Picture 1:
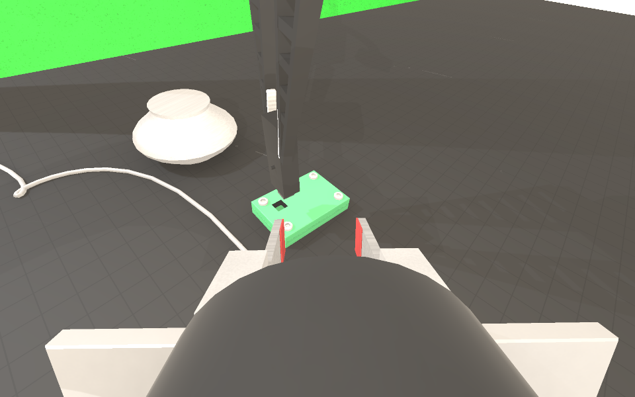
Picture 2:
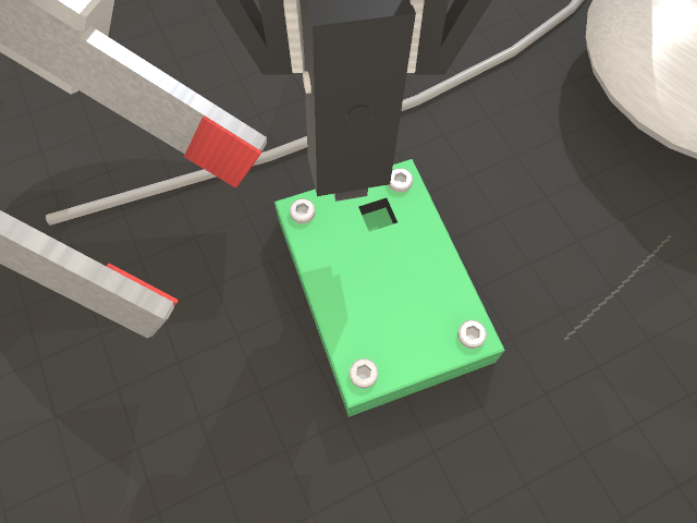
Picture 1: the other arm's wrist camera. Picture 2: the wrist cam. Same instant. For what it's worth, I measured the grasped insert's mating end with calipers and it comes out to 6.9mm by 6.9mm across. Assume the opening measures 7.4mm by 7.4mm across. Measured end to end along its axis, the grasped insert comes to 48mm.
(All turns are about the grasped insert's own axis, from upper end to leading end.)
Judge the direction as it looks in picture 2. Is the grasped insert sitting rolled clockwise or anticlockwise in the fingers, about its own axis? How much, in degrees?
Anticlockwise, 13°
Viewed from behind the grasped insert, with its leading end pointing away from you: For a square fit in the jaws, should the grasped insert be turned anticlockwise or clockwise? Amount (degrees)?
Clockwise, 13°
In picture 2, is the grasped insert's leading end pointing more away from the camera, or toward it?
Away
